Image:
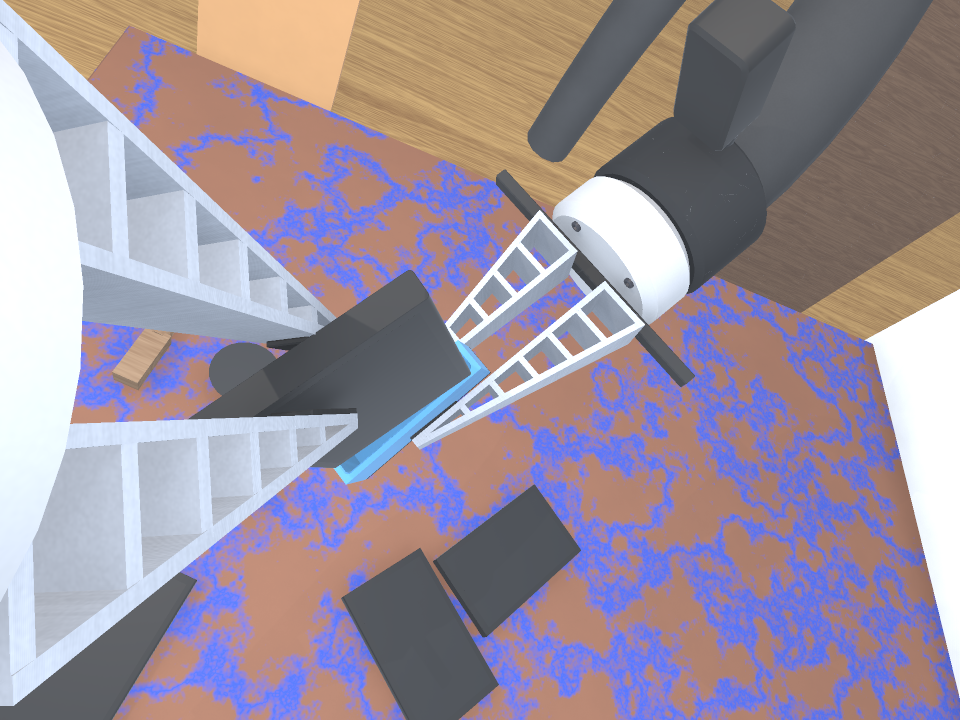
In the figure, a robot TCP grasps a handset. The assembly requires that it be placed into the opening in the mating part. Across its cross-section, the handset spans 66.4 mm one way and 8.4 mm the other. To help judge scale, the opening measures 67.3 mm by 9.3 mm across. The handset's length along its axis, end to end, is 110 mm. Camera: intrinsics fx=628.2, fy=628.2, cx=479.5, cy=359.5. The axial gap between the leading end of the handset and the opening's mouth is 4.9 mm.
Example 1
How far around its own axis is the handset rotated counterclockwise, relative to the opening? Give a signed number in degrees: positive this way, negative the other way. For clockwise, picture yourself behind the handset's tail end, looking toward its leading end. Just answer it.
-5
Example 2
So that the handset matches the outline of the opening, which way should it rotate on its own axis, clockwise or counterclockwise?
counterclockwise
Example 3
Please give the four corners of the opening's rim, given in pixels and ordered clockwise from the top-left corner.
[333, 456], [456, 349], [471, 367], [347, 474]
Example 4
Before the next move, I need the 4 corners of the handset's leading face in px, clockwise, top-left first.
[322, 451], [460, 356], [472, 373], [333, 469]
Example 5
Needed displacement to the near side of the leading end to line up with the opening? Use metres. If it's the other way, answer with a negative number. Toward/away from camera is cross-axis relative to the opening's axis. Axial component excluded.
0.0001
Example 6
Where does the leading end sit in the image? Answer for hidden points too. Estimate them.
[397, 412]
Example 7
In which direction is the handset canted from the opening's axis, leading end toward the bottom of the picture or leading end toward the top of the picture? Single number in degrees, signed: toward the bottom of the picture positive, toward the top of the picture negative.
5
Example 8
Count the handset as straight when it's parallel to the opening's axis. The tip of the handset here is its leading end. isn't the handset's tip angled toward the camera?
no
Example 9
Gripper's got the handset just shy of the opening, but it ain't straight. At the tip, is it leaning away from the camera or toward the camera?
Away
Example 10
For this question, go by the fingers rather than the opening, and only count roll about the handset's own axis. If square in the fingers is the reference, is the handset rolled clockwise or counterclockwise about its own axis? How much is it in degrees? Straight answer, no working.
30° counterclockwise
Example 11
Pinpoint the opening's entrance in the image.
[401, 412]
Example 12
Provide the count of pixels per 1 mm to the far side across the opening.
2.4
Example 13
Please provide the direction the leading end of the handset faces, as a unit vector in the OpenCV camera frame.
[0.07, 0.18, 0.98]
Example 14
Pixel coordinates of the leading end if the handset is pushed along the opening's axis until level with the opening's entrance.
[401, 412]
